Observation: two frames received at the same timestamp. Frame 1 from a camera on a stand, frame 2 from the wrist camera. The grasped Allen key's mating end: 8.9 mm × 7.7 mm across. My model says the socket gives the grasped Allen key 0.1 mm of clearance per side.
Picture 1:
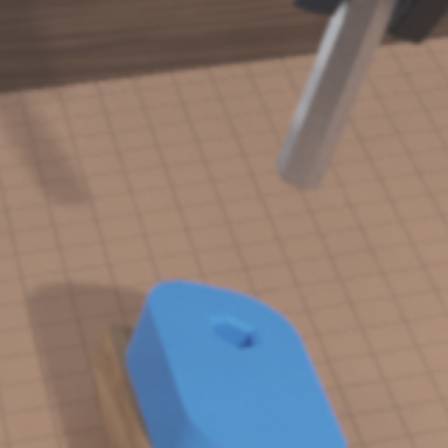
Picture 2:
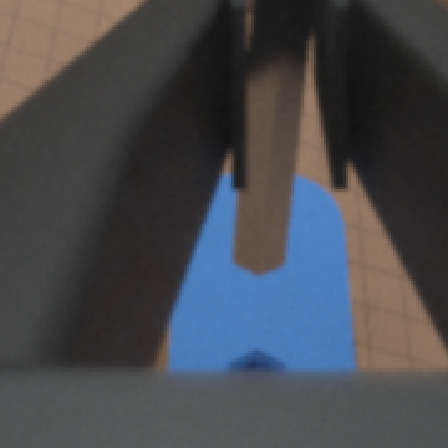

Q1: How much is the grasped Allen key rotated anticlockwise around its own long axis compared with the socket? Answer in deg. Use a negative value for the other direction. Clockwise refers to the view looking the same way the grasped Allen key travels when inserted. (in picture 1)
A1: 0
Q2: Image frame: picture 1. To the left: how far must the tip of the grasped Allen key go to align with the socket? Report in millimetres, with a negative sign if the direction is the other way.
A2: -0.1
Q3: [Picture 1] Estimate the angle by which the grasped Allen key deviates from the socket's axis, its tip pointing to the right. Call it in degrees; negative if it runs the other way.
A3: 0
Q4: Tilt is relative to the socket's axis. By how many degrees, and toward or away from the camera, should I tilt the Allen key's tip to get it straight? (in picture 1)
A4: 8 degrees, toward the camera.
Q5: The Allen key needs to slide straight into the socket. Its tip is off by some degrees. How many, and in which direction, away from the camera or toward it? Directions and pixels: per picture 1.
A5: 8 degrees, away from the camera.
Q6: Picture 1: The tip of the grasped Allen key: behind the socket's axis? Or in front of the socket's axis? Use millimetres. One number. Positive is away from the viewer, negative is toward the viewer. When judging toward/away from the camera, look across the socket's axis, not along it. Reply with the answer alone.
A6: 0.0
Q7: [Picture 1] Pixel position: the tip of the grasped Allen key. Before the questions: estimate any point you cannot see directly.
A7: (296, 177)
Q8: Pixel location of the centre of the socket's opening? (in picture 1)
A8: (234, 331)
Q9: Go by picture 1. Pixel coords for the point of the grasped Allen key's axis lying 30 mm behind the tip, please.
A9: (354, 34)
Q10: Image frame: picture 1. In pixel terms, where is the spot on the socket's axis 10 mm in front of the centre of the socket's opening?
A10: (252, 287)
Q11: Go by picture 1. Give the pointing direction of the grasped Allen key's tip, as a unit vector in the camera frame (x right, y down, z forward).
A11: [-0.39, 0.64, 0.66]
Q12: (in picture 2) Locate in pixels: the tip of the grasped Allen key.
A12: (258, 255)
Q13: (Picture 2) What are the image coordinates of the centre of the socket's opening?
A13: (256, 381)
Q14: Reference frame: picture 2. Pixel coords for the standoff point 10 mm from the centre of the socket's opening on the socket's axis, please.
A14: (257, 346)
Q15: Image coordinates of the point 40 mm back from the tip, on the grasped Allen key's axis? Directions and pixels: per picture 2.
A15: (279, 37)
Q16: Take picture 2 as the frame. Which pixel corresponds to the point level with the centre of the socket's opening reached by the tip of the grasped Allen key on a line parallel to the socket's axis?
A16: (257, 381)
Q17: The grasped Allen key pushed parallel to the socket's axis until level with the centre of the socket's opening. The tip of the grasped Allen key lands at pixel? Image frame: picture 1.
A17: (233, 331)
